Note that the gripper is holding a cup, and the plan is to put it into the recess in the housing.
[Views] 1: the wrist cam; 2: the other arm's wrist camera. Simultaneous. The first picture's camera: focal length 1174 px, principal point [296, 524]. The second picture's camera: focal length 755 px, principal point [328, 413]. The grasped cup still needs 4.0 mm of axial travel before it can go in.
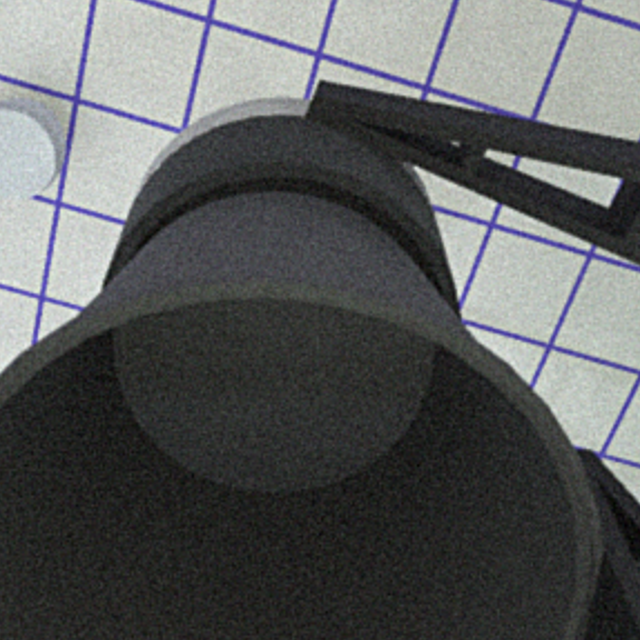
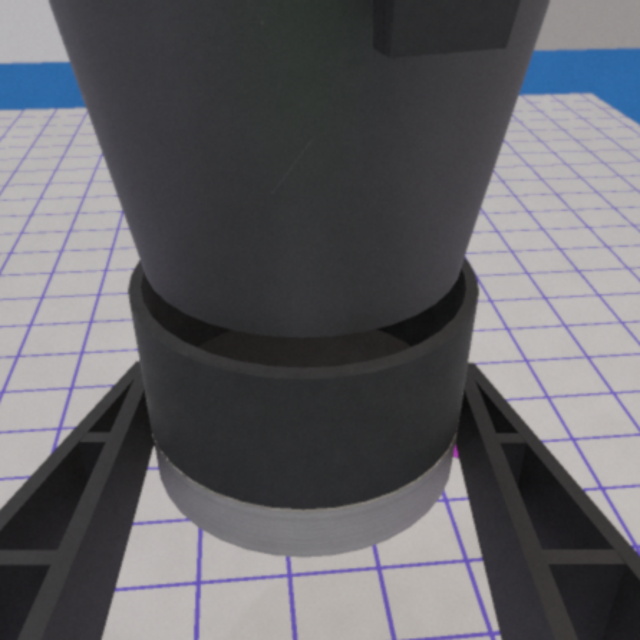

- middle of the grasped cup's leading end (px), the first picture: [273, 354]
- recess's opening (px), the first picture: [279, 344]
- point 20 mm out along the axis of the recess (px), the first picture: [276, 401]
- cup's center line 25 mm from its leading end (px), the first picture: [270, 430]
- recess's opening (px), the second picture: [304, 273]
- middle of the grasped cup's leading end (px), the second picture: [303, 250]
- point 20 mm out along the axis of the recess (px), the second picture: [303, 159]
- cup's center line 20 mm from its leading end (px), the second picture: [302, 131]
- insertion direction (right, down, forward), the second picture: [-0.01, 0.78, 0.63]
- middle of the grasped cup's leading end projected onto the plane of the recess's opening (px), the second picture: [303, 271]
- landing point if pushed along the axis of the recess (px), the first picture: [274, 344]
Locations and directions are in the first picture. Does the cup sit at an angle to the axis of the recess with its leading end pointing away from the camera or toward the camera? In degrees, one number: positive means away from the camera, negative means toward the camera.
0
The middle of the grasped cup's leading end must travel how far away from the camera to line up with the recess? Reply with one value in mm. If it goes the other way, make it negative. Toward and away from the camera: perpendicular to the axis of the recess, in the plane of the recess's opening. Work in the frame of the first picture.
0
